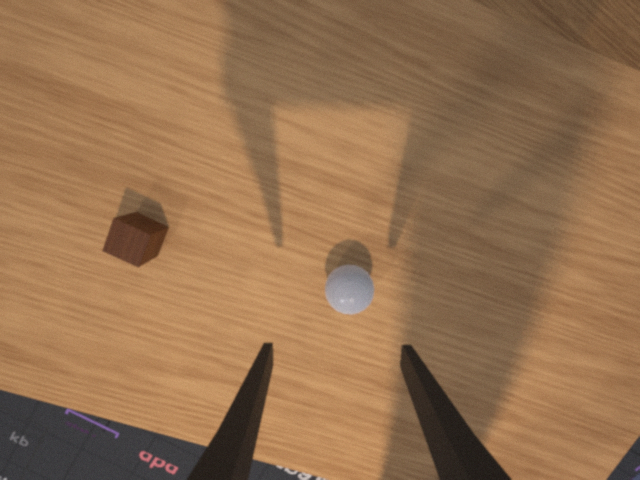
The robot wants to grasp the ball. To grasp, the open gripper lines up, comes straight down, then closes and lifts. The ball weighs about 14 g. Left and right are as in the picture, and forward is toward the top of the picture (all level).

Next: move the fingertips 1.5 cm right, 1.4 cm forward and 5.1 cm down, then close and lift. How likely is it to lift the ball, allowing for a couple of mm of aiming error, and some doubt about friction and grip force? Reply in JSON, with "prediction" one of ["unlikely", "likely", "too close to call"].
{"prediction": "too close to call"}

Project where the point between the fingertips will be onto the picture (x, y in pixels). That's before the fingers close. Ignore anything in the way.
(354, 292)

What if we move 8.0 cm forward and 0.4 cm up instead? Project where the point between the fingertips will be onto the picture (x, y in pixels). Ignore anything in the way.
(339, 213)

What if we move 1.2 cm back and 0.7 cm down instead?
(336, 363)

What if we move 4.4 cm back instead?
(335, 418)

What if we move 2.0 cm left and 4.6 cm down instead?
(305, 313)

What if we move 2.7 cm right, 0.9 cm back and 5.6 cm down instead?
(369, 318)

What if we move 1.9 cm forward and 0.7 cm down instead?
(336, 317)

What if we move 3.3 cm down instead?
(334, 322)
